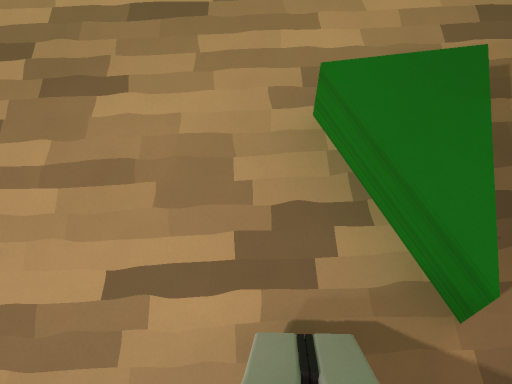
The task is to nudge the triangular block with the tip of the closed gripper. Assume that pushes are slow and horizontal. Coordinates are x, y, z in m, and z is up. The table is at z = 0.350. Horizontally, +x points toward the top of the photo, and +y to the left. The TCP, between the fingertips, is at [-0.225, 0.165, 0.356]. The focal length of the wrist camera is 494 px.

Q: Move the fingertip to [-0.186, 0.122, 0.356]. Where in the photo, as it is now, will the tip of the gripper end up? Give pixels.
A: [455, 213]

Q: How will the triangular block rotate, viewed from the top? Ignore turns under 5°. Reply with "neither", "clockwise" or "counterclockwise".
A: counterclockwise

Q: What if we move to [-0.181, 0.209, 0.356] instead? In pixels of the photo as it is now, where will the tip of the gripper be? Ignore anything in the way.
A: [140, 197]
